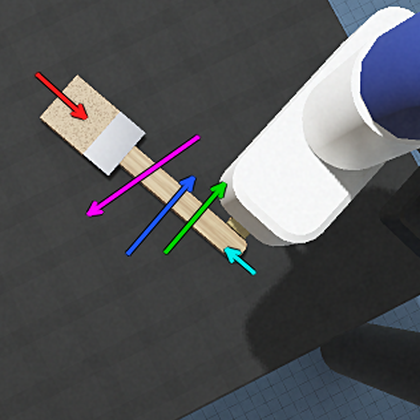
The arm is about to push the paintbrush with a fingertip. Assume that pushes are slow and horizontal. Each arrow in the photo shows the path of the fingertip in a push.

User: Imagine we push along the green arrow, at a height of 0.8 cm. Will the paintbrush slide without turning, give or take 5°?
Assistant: No.
